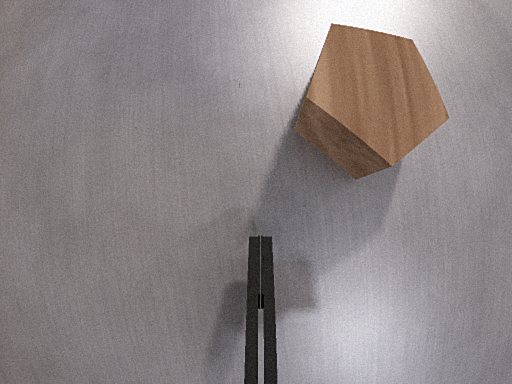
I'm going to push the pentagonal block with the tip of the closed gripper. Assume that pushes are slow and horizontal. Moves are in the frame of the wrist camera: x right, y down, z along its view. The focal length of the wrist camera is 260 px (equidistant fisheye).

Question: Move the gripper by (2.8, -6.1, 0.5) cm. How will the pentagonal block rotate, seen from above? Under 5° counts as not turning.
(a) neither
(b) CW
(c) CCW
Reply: b

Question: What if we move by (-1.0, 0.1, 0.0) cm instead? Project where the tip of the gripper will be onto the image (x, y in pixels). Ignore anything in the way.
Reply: (234, 247)

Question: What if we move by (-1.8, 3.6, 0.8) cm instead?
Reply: (218, 320)
